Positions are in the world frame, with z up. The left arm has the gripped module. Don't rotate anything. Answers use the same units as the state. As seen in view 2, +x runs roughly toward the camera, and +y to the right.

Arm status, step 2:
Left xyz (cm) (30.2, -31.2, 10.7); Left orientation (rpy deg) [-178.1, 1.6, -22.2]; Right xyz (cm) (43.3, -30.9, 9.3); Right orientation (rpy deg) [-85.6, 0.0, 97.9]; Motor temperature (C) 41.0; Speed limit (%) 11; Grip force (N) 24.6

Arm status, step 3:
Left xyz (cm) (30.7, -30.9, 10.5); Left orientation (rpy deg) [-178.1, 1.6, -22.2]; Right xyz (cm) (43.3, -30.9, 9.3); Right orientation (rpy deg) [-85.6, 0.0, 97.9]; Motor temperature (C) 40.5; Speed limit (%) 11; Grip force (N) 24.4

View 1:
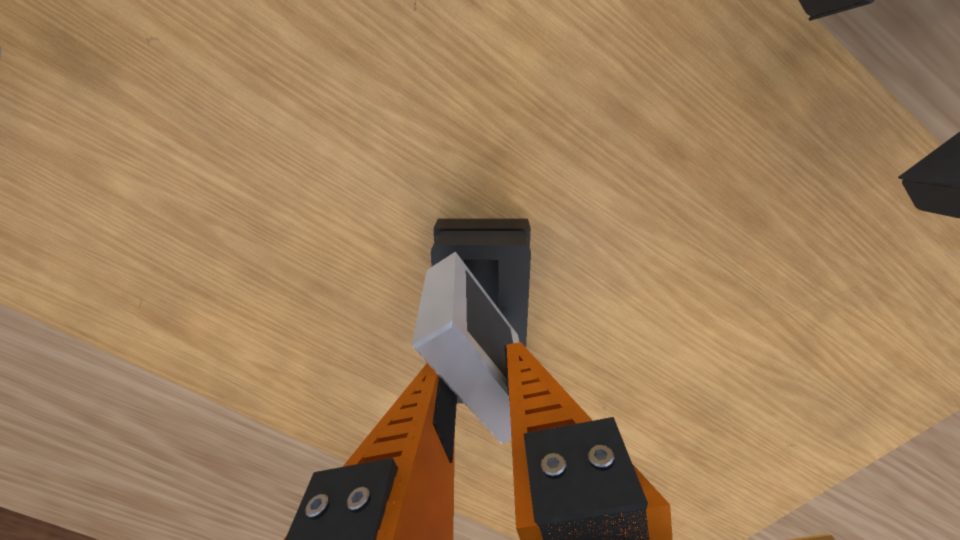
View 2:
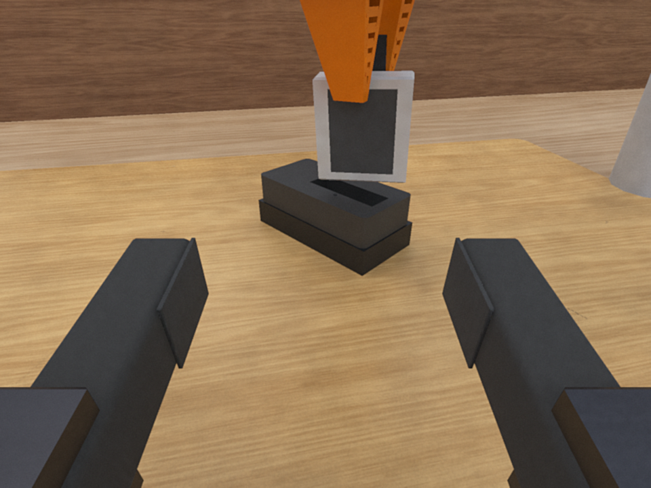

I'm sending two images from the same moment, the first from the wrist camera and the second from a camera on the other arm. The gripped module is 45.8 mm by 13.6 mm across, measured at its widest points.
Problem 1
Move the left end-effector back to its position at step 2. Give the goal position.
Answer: (30.2, -31.2, 10.7)
